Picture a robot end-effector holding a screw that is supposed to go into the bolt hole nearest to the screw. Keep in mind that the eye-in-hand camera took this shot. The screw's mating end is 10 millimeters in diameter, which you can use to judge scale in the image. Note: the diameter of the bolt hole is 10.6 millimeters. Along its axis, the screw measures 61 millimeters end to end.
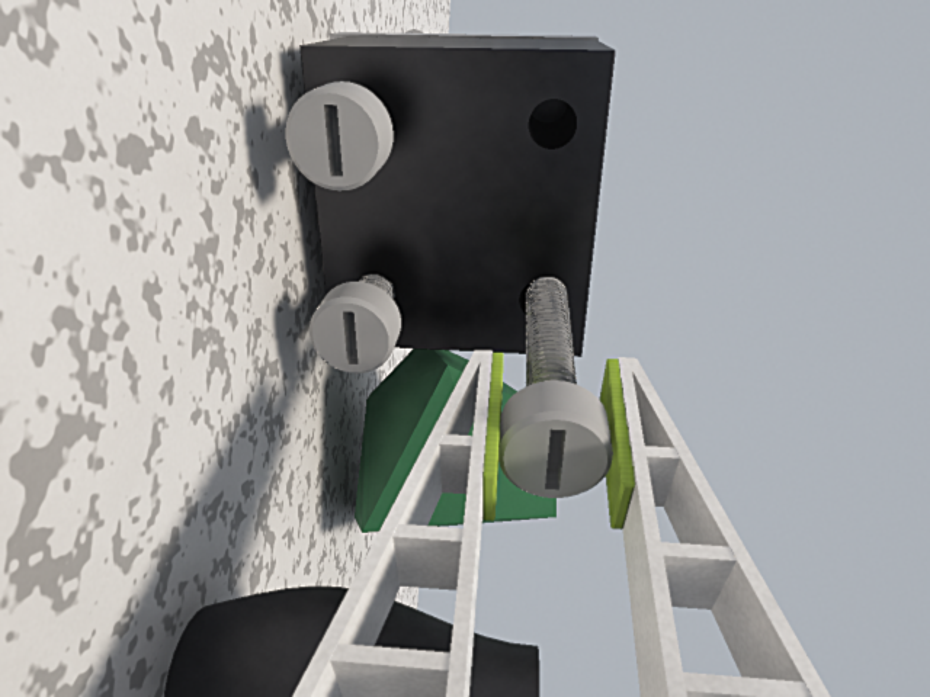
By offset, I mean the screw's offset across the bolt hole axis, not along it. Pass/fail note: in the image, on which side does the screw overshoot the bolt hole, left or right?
Right
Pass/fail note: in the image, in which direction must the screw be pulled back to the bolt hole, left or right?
Left
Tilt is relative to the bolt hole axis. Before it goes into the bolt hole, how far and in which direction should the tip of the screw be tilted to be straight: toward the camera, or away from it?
3° away from the camera
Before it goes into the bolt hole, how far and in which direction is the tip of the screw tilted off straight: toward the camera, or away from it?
3° toward the camera
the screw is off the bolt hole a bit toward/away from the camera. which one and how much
toward, 1.7 mm
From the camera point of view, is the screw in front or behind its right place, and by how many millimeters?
In front, 1.7 mm
